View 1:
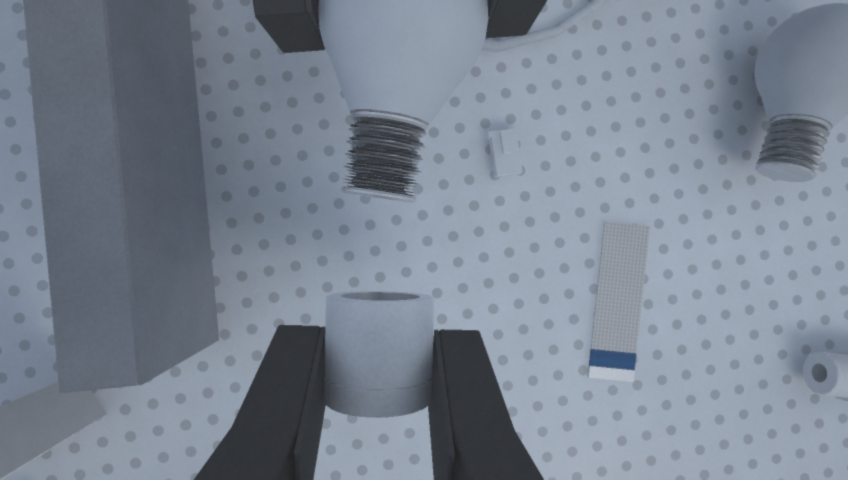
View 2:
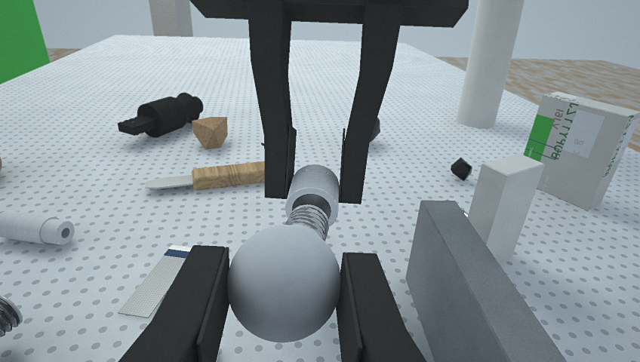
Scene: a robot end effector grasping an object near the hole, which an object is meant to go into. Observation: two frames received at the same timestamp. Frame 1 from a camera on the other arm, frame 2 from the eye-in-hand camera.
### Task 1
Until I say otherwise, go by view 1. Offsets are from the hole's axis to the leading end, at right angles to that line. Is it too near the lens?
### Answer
Yes
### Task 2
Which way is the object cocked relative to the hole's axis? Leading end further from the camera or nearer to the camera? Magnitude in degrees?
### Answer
further, 4.5 deg
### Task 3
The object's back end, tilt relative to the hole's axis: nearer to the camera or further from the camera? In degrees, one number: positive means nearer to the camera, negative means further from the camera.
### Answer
+4.5
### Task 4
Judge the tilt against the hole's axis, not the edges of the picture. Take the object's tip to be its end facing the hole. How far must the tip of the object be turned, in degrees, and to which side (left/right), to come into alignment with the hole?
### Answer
6.7 degrees, right
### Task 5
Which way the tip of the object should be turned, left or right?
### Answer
It should be turned to the right.
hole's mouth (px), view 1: x=380, y=296
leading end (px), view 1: x=378, y=197
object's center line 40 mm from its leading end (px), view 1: x=405, y=9
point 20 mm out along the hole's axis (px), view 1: x=382, y=209
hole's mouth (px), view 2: x=311, y=210
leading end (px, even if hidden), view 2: x=309, y=222
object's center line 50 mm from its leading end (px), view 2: x=273, y=308
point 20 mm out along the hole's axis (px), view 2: x=307, y=236
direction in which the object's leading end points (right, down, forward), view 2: [0.18, -0.39, 0.90]
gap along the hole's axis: 22.0 mm
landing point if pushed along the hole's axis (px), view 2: x=313, y=194
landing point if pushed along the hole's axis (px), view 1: x=376, y=300
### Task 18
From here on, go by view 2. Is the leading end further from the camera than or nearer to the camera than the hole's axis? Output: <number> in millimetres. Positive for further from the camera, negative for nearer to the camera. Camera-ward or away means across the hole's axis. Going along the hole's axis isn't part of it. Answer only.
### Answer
-8.8
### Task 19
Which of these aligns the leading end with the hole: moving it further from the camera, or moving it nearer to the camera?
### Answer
further
